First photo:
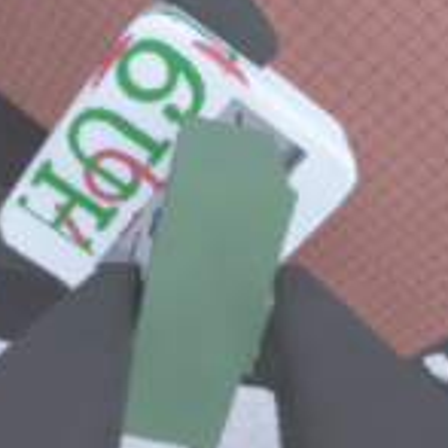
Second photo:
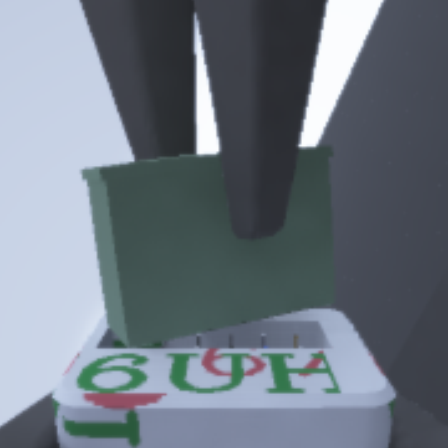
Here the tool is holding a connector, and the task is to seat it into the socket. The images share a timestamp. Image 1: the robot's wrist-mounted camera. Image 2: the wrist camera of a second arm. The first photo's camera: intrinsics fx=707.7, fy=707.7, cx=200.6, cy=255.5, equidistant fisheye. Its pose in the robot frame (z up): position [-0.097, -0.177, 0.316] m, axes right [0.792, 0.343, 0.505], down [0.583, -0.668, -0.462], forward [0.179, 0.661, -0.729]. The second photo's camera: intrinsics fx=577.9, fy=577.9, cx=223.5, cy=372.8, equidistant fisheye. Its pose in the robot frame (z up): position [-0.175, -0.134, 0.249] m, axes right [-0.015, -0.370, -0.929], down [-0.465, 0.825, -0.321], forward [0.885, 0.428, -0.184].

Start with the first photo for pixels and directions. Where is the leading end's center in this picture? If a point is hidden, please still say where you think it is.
(199, 234)

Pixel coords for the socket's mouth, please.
(195, 213)

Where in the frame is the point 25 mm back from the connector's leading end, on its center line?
(197, 312)

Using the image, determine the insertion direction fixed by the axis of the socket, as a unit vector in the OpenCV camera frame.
[0.07, -0.50, 0.86]

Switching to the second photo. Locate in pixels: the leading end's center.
(222, 314)

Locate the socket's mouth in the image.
(214, 333)

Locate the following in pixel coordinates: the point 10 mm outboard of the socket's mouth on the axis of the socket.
(213, 278)

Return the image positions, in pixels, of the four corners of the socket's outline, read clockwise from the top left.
(111, 320), (318, 320), (332, 348), (95, 348)

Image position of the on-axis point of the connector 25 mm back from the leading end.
(209, 175)

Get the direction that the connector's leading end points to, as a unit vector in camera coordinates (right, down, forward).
[0.09, 0.92, 0.38]

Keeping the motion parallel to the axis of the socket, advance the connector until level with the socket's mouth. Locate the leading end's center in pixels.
(222, 329)

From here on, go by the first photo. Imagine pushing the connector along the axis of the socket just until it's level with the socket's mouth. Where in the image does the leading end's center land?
(200, 226)

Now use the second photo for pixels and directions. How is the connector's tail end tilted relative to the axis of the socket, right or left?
Left

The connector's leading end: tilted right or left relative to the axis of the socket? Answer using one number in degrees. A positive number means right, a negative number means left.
5

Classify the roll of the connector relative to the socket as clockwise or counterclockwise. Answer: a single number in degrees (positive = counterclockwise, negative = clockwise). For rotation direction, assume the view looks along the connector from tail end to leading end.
24

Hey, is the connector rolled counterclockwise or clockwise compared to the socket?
Counterclockwise

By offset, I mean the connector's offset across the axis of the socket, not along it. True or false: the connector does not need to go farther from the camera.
True

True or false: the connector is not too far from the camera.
False

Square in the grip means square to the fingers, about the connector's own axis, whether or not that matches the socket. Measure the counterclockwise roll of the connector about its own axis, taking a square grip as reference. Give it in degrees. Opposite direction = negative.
-13

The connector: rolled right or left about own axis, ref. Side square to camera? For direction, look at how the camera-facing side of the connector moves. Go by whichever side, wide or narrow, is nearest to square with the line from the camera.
Right
